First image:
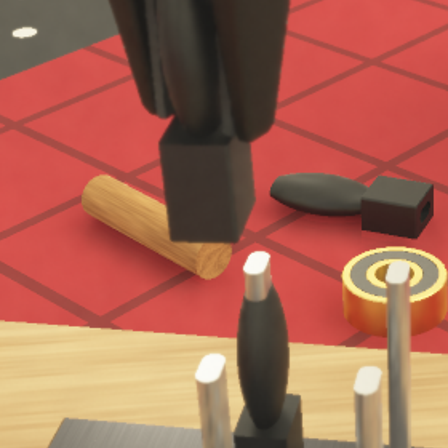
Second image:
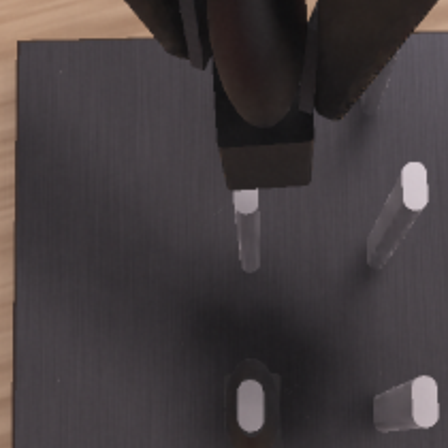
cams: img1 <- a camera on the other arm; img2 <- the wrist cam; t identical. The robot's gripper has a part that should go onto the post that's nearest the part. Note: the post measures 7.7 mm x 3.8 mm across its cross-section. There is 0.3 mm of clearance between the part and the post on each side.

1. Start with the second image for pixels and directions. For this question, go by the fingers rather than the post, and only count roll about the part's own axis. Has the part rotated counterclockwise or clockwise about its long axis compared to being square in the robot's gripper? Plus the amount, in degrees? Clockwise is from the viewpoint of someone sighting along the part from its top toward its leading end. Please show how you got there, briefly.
Across its leading end, its midline runs from (223, 136) to (307, 130)
Square in the fingers, that would run from (226, 118) to (304, 149)
So it's rolled about 27° counterclockwise
So: 27 deg counterclockwise
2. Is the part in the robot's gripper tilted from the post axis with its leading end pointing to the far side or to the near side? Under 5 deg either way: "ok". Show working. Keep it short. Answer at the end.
Leading end at (265, 133)
30 mm back along its center line: (257, 22)
If it were straight, that would be at (266, 31)
The difference has a component of 9.7 px to the far side
At about 10.08 px/mm, that's 9.7 / 10.08 = 1.0 mm
Its top leans asin(1.0 / 30) = 2° that way, so its leading end points to the near side
So: ok
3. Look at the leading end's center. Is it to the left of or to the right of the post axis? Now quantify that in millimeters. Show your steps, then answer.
Leading end at (265, 133), post at (245, 189)
Gap along the axis ≈ 27.9 mm
Pushed straight on, it lands at (264, 191)
Its miss has a component of 18.9 px right
Scale that way ≈ 6.51 px/mm
Offset = 18.9 / 6.51 = 2.9 mm
So: 2.9 mm right
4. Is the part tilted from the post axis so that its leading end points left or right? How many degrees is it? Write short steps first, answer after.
Leading end at (265, 133)
30 mm back along its center line: (257, 22)
If it were straight, that would be at (266, 31)
The difference has a component of 8.5 px left
At about 10.62 px/mm, that's 8.5 / 10.62 = 0.8 mm
Its top leans asin(0.8 / 30) = 2° that way, so its leading end points right
So: 2 deg right
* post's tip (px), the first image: (210, 367)
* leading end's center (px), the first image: (214, 221)
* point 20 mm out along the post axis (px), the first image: (200, 263)
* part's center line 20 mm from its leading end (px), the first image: (201, 100)
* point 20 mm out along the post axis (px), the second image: (243, 150)
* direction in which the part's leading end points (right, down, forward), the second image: [0.03, 0.17, 0.98]
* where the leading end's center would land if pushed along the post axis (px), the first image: (227, 370)
